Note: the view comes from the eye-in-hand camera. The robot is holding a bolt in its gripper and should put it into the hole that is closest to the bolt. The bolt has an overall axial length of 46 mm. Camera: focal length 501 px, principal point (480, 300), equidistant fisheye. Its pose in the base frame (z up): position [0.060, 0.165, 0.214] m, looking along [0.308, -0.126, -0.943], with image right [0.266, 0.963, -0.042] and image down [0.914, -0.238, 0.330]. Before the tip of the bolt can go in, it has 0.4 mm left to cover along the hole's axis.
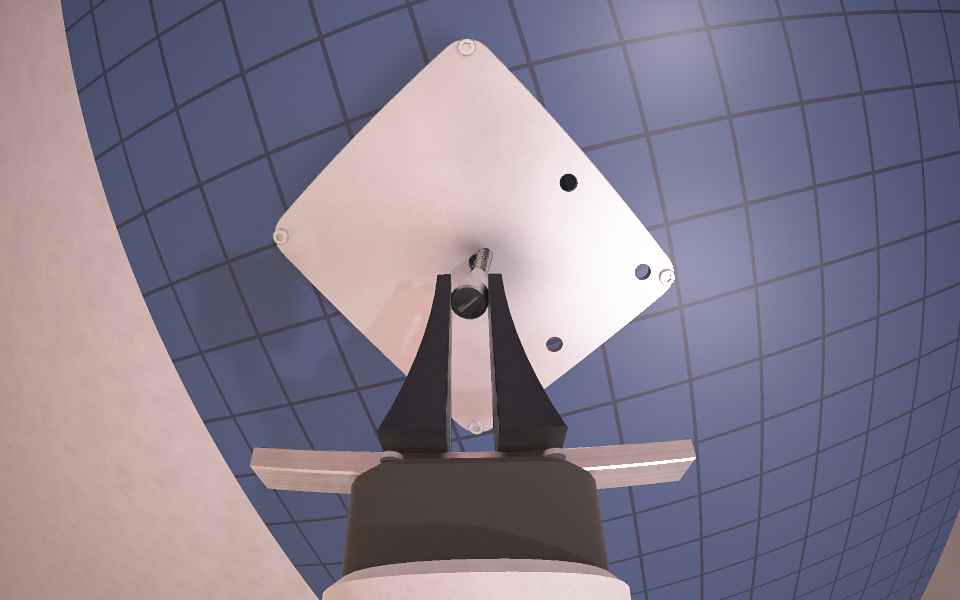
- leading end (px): (485, 254)
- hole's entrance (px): (477, 262)
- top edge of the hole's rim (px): (477, 254)
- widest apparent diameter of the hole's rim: 18 px
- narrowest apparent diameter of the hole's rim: 17 px
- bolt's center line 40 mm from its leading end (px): (471, 295)
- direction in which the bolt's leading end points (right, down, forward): [0.12, -0.40, 0.91]
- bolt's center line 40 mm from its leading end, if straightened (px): (481, 286)
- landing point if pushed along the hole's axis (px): (485, 254)
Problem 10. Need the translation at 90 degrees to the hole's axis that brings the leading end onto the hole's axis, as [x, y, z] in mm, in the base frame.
[2.4, -3.8, 0.0]
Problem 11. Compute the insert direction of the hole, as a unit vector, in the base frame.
[0.00, 0.00, -1.00]
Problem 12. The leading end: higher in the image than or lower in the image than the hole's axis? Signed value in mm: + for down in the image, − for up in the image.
-3.3
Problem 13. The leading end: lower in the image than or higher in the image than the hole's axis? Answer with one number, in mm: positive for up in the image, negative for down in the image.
3.3
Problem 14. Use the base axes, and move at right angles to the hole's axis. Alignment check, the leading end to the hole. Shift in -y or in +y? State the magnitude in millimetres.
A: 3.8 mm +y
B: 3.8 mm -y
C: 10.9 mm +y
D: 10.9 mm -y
B
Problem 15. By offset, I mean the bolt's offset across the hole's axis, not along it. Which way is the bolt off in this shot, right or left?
It's off to the right.
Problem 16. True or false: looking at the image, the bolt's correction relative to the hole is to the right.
False
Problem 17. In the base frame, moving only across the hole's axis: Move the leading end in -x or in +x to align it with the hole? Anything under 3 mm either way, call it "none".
none
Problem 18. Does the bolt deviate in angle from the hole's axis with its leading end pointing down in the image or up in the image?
up
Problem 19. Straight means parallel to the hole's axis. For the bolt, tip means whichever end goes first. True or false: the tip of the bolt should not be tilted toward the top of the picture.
True
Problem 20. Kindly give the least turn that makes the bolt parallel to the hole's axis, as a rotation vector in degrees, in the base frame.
[-6, -3, 0]
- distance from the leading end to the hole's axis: 4.5 mm
